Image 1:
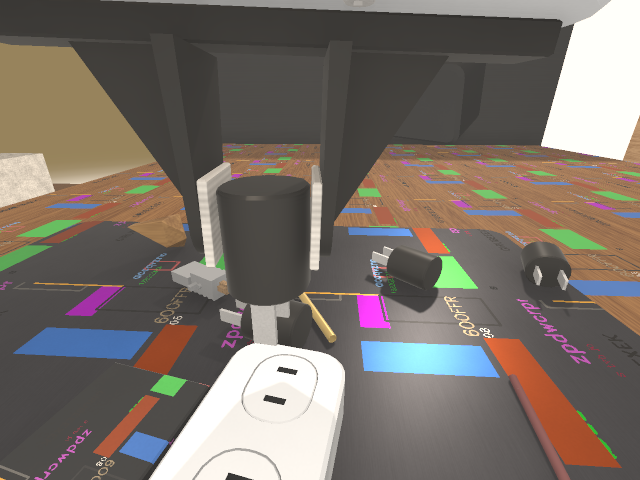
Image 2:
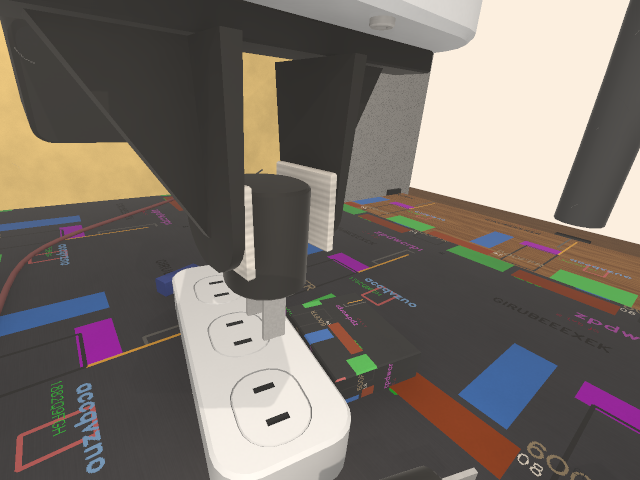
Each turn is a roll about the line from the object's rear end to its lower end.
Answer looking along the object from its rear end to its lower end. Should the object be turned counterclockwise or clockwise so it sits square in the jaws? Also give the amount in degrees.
Counterclockwise, 12 deg
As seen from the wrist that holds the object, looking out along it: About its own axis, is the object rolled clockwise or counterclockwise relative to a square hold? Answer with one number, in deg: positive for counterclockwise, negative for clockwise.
-12
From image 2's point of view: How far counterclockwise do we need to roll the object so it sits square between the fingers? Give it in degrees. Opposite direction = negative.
12
